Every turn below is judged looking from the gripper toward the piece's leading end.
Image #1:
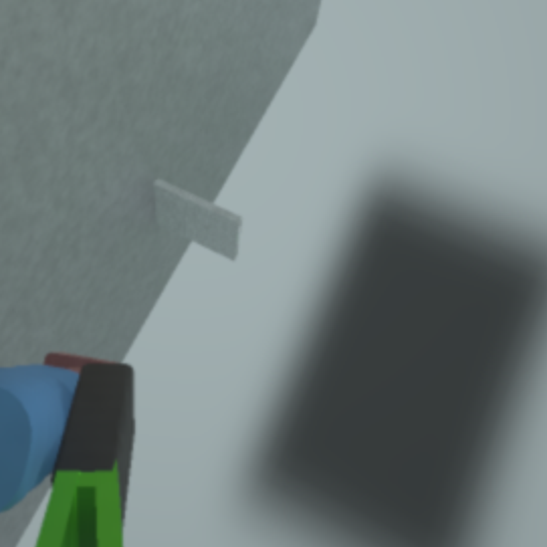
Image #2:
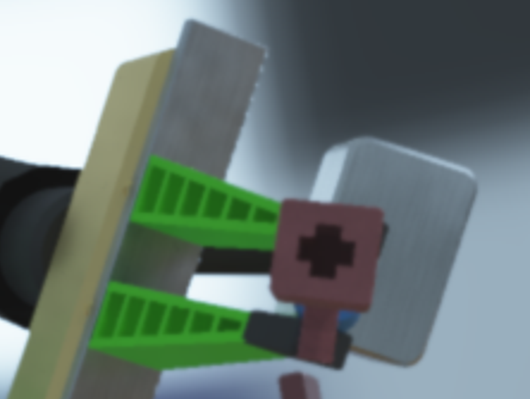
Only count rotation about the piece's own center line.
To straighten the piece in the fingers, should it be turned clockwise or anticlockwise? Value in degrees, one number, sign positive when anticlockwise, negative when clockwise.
10
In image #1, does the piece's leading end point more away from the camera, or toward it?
Away
